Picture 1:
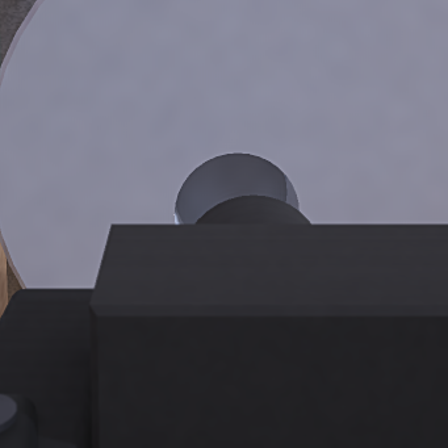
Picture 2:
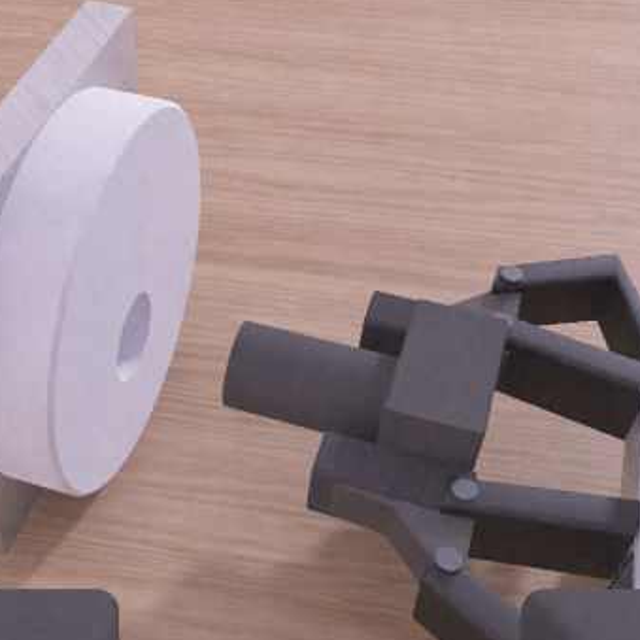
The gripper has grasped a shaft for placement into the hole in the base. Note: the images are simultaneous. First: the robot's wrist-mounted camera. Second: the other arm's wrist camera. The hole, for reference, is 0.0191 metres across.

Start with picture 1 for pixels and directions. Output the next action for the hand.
It's lined up and straight, so push it straight in.
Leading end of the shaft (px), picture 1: [252, 264]
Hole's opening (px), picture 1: [236, 214]
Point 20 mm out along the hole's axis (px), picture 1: [249, 257]
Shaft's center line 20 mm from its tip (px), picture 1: [272, 333]
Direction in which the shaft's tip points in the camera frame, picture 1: [0.00, -0.17, 0.98]
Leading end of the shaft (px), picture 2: [236, 363]
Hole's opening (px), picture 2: [134, 336]
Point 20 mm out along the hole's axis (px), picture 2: [226, 360]
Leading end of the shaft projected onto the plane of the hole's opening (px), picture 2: [134, 337]
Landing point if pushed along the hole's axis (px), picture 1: [237, 216]
